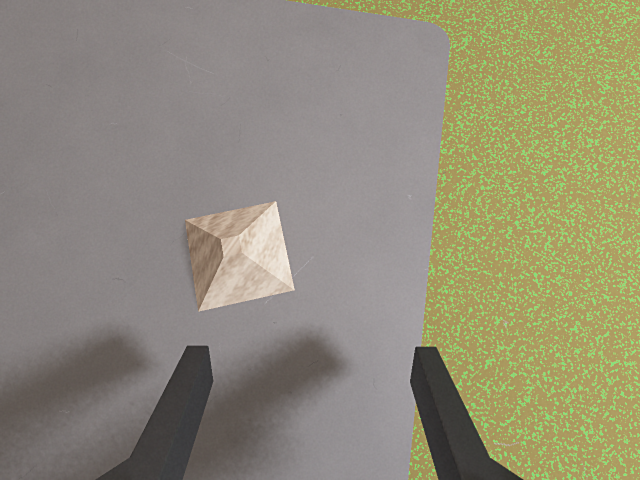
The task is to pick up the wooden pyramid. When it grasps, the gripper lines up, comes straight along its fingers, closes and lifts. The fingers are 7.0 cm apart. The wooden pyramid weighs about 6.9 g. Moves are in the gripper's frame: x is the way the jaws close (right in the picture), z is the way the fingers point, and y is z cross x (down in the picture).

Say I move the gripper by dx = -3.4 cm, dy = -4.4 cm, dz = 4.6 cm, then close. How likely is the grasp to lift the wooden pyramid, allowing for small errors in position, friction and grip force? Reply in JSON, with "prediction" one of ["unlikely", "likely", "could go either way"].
{"prediction": "unlikely"}

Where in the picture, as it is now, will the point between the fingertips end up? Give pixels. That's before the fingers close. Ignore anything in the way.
(228, 198)

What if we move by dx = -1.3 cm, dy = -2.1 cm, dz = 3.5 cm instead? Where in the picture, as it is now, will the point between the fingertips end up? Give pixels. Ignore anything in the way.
(280, 262)

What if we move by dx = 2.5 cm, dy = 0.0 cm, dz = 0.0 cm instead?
(383, 365)

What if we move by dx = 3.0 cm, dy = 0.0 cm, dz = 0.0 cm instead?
(396, 365)
